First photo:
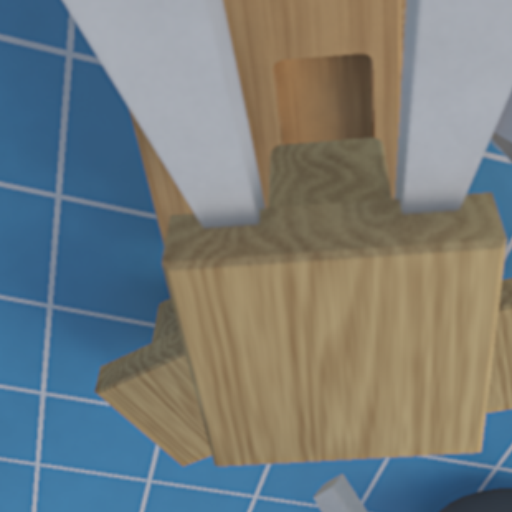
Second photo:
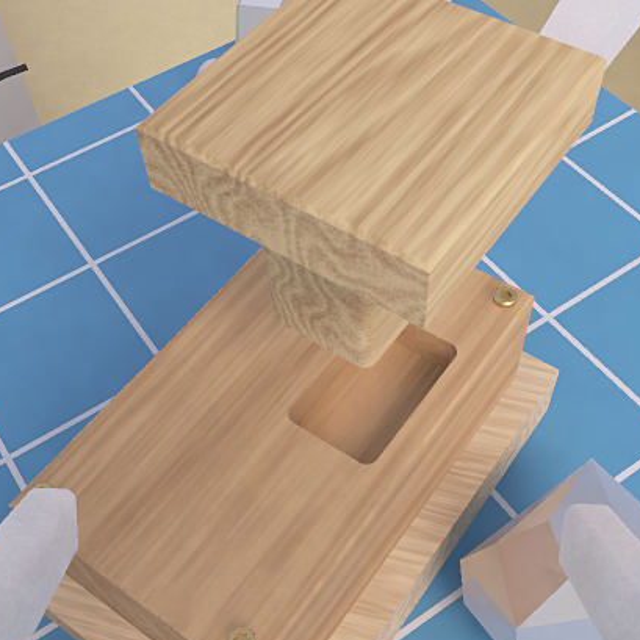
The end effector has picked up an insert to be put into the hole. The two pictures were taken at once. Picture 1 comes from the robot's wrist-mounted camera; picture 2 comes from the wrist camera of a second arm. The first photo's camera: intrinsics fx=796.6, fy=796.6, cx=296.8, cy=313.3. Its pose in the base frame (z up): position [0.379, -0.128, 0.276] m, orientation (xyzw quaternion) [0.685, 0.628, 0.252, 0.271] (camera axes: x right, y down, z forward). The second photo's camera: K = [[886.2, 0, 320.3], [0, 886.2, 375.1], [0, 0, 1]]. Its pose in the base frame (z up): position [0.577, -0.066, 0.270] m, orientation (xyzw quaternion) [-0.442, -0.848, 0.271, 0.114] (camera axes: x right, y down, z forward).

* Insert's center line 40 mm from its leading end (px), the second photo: [374, 115]
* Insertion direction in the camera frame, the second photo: [0.05, 0.56, 0.83]
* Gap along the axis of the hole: 36 mm
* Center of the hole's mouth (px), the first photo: [327, 129]
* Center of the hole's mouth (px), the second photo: [373, 382]
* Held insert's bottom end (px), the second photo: [373, 279]
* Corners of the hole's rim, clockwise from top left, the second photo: [377, 305], [461, 349], [369, 468], [282, 416]
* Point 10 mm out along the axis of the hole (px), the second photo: [374, 357]
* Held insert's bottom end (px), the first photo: [331, 217]
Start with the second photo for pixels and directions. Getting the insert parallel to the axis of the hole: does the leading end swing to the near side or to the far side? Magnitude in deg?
0°
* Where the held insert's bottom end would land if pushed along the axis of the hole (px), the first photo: [326, 129]
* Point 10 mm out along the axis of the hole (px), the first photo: [328, 151]
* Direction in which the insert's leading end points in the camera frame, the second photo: [0.05, 0.56, 0.83]
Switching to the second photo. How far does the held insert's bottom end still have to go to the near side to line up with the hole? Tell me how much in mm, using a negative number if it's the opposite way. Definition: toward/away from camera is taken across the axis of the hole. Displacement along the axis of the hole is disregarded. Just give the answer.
0
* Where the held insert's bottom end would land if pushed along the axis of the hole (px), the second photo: [373, 382]
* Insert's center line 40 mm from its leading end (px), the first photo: [339, 350]
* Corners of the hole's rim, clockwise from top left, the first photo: [271, 60], [373, 52], [376, 190], [286, 196]
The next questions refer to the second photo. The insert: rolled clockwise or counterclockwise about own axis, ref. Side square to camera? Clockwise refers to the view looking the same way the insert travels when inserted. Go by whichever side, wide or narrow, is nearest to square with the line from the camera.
Clockwise
